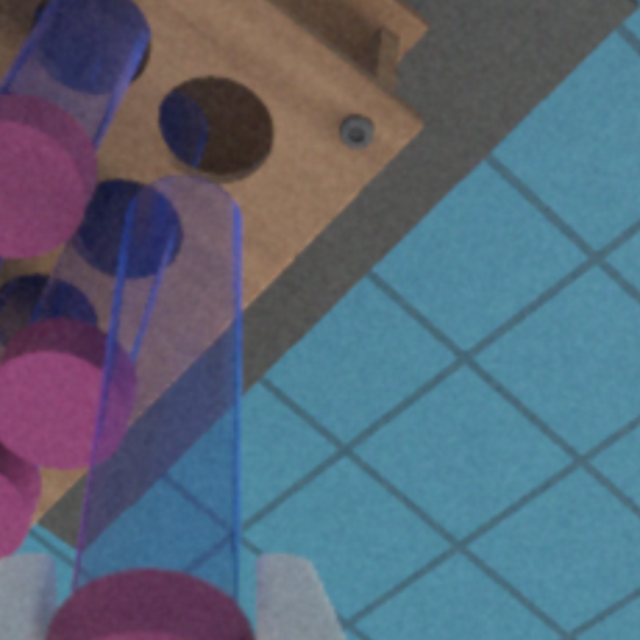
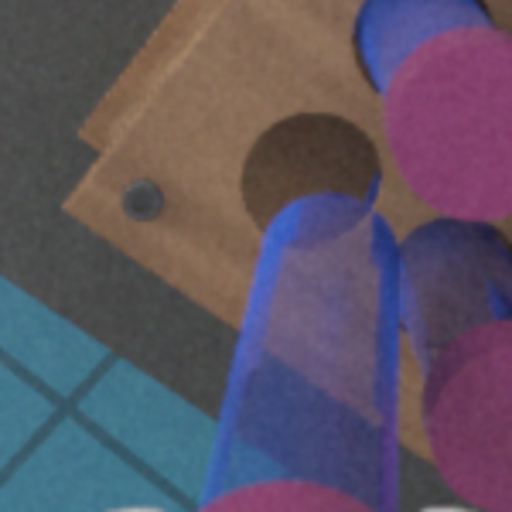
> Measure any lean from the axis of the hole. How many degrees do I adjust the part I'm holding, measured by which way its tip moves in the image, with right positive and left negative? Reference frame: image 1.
6°
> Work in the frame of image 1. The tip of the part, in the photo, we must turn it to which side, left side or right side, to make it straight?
right
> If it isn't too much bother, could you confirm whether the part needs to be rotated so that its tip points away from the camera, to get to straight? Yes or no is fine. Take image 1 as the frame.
No
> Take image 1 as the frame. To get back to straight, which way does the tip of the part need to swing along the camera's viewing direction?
Toward the camera
